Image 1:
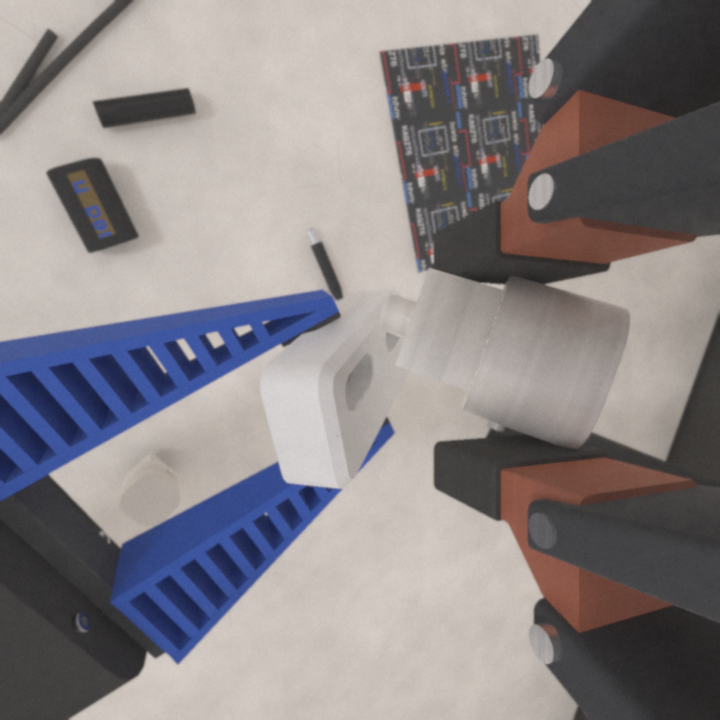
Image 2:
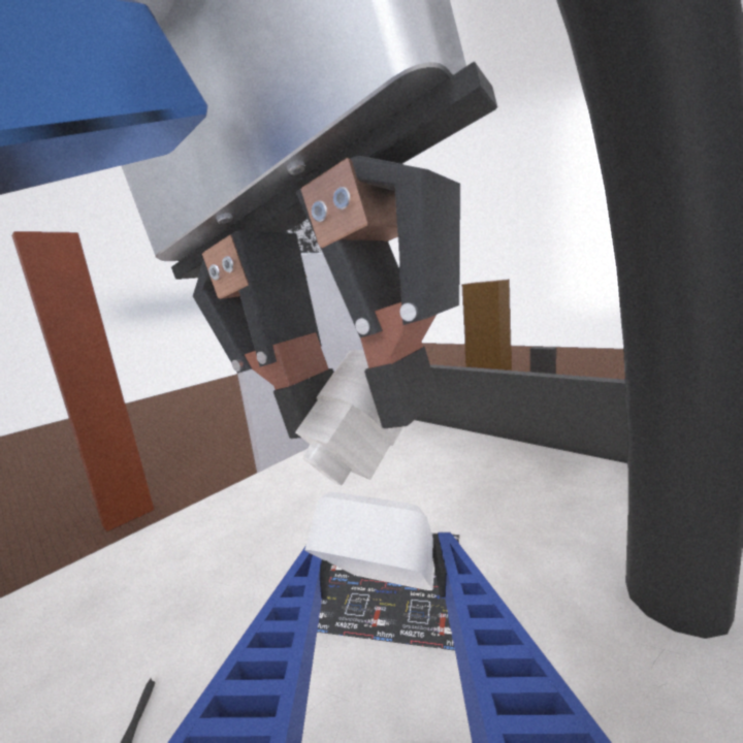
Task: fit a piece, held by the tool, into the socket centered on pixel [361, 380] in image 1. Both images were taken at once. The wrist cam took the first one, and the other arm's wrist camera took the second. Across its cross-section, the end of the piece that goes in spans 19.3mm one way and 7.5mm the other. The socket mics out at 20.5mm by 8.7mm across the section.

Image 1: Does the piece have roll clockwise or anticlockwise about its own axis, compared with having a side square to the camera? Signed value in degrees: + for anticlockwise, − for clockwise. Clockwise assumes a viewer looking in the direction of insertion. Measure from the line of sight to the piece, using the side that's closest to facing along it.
-4.4
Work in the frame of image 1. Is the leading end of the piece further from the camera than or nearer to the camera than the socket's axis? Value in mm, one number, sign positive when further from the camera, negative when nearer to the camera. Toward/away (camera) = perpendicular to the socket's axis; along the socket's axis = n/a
-7.1
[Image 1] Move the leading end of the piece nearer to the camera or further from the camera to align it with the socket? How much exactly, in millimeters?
7.1 mm further
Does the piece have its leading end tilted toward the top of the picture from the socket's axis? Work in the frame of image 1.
yes
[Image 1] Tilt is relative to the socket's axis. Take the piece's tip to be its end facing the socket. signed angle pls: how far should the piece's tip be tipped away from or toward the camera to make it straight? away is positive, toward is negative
+6.8°
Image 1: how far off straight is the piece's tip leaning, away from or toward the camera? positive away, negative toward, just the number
-6.8°
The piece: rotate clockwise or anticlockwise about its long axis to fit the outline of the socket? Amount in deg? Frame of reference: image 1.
27.8° anticlockwise
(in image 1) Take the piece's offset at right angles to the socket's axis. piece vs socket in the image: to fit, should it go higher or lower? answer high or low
low
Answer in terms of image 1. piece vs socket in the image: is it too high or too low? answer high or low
high
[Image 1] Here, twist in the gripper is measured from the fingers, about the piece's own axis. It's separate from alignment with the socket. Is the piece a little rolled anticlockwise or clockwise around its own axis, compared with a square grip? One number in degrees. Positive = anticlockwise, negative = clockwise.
-2.1
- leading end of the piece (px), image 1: (389, 314)
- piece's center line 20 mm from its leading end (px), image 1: (478, 343)
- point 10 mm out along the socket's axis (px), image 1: (400, 381)
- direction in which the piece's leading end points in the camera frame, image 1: [-0.92, -0.32, 0.21]
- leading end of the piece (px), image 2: (322, 472)
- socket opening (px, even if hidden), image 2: (364, 509)
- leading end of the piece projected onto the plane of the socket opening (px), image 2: (314, 500)
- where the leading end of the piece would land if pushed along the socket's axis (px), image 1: (349, 316)
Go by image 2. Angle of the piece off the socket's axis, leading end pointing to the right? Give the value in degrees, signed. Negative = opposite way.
-18.7
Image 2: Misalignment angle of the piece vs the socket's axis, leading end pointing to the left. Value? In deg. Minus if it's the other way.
+18.7
